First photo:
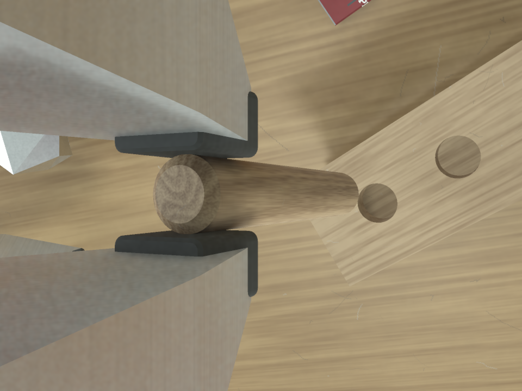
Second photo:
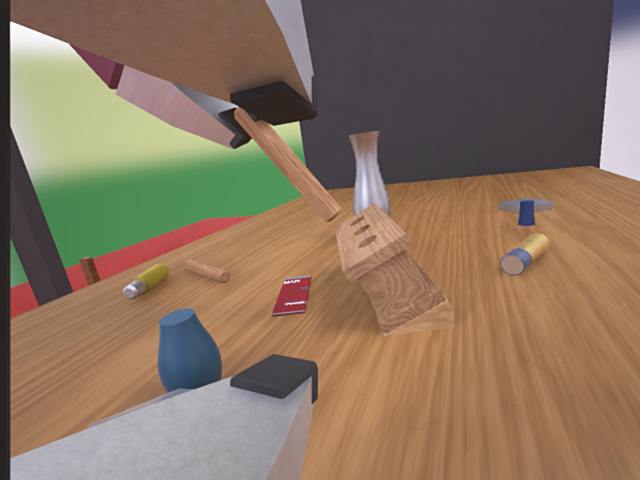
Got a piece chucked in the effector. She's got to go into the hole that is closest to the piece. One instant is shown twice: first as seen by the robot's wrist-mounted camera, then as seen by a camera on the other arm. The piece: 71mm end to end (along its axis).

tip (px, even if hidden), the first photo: (339, 194)
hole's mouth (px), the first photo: (377, 203)
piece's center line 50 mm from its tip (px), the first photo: (249, 194)
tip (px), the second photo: (334, 217)
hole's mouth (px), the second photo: (367, 241)
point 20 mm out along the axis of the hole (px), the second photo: (347, 210)
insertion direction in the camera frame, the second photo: [0.55, 0.81, 0.22]
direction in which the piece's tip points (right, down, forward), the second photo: [0.66, 0.74, 0.14]
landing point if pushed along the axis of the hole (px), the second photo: (355, 249)
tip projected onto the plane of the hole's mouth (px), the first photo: (359, 183)

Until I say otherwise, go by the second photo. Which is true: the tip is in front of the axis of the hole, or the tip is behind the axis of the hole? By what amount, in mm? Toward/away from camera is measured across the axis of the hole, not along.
in front, 0.9 mm

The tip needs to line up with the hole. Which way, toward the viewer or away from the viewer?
away

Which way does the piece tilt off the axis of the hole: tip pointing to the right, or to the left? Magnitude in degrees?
right, 8 degrees

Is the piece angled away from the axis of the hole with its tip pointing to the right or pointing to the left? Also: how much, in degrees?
right, 8 degrees

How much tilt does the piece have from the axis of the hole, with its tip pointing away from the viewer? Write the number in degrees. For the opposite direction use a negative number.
-4

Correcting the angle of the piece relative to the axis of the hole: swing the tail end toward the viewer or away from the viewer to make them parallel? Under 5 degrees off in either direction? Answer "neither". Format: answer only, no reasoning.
neither

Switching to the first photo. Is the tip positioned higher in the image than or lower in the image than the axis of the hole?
higher

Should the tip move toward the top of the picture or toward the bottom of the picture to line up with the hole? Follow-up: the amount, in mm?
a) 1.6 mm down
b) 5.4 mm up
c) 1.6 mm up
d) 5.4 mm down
d
